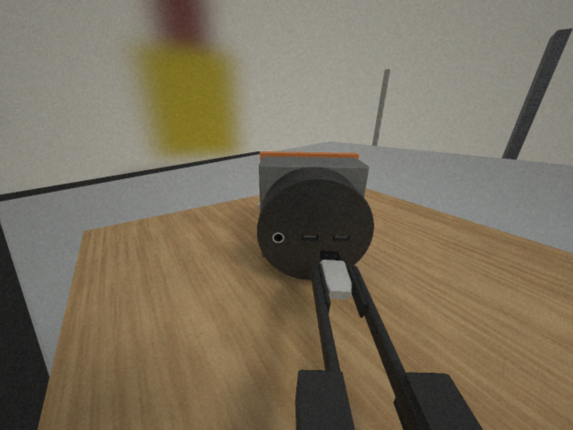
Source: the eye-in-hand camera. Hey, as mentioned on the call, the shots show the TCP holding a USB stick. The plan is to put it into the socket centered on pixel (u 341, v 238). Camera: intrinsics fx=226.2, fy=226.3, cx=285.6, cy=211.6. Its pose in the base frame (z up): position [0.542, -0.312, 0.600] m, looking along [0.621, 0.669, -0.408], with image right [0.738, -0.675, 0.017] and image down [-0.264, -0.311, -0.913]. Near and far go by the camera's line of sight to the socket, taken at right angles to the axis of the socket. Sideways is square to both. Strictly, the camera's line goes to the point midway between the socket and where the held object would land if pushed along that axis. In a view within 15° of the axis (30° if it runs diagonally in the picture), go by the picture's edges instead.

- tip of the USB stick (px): x=329, y=253
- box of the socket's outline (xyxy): [332, 235, 350, 241]
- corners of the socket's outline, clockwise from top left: x=333, y=235, x=350, y=235, x=349, y=241, x=332, y=241
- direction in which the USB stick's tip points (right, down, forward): [0.02, -0.41, 0.91]
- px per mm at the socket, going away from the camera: 1.1
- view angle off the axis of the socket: 33.5 degrees
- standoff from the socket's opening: 0.020 m
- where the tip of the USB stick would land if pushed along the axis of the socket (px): x=324, y=237
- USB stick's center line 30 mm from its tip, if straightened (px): x=338, y=285
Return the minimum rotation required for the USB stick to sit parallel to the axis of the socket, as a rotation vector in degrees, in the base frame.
[0, 0, 2]
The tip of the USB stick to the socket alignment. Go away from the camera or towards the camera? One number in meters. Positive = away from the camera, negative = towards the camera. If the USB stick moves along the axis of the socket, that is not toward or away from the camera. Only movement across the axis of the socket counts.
0.005
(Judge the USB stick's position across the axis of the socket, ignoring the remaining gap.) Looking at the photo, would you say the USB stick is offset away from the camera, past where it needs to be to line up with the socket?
No
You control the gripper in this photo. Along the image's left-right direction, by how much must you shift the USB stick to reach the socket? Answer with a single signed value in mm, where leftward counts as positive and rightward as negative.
-12 mm
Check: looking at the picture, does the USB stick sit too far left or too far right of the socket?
Too far left
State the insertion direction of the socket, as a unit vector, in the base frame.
[0.67, 0.74, 0.00]
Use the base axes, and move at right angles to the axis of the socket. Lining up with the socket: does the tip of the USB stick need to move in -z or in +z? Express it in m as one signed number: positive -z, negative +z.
0.000
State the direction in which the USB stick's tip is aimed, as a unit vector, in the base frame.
[0.69, 0.72, 0.00]
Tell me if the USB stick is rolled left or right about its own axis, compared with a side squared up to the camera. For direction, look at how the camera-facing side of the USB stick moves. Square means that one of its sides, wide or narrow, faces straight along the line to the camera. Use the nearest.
right
